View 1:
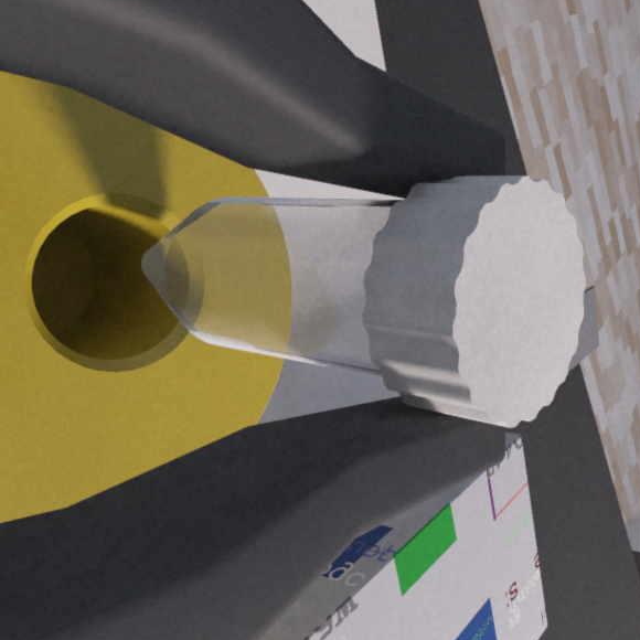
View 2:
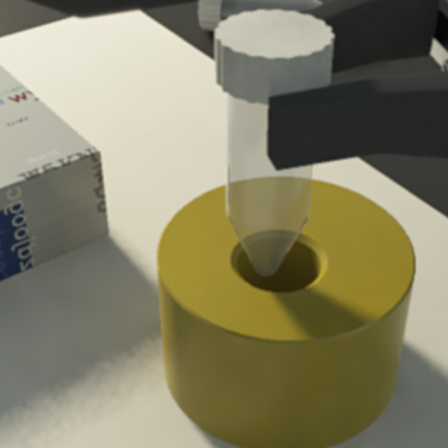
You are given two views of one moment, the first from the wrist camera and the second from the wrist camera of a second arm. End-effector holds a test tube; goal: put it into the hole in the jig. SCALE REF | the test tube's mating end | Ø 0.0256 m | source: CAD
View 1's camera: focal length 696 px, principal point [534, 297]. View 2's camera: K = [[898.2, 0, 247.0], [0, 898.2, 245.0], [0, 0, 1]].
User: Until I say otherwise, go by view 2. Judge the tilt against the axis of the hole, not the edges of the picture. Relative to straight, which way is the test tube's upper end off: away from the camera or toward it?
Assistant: Its upper end is off away from the camera.

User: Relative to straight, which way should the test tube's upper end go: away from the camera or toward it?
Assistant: Its upper end should go toward the camera.

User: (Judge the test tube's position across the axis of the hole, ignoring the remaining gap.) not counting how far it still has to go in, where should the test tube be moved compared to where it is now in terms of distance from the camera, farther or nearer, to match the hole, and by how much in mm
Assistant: farther, 5.7 mm

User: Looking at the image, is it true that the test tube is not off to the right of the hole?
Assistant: Yes
